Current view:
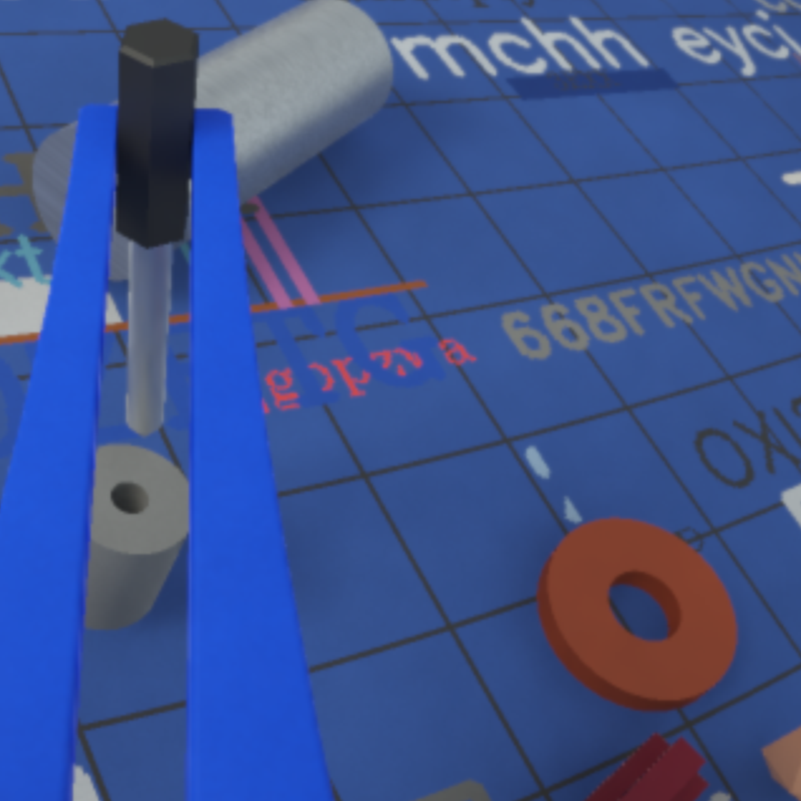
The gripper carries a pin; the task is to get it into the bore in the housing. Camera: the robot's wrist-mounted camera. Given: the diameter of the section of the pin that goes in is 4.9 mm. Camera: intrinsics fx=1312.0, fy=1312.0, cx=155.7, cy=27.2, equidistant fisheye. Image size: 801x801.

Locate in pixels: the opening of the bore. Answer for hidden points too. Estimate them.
[129, 497]
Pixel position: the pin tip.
[144, 432]
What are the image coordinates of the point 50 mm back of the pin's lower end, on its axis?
[155, 143]
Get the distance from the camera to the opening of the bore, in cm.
17.4 cm
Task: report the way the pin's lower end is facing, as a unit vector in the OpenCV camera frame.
[-0.03, 0.83, 0.56]
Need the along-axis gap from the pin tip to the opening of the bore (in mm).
2 mm
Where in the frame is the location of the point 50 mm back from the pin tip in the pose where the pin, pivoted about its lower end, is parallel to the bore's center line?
[250, 155]
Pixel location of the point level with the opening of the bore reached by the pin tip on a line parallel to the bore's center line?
[139, 443]
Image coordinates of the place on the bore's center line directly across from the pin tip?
[134, 487]
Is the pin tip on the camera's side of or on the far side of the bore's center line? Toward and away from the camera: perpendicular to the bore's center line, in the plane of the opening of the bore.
Far side
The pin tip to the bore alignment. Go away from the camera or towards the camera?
Towards
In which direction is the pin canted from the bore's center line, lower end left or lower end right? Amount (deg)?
Right, 12°
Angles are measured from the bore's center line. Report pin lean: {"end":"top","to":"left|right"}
{"end":"top","to":"left"}
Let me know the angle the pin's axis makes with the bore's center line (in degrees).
12°
